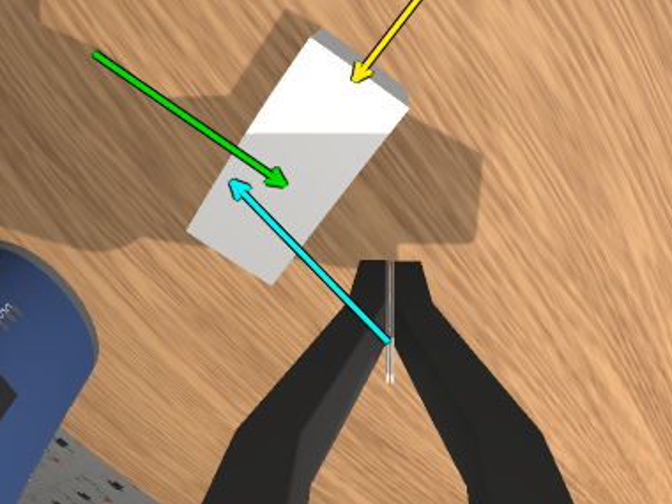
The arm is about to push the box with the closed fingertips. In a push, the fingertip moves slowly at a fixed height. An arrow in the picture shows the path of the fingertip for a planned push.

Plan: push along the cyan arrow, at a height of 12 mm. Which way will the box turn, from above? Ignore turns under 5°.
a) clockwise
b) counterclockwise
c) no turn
a
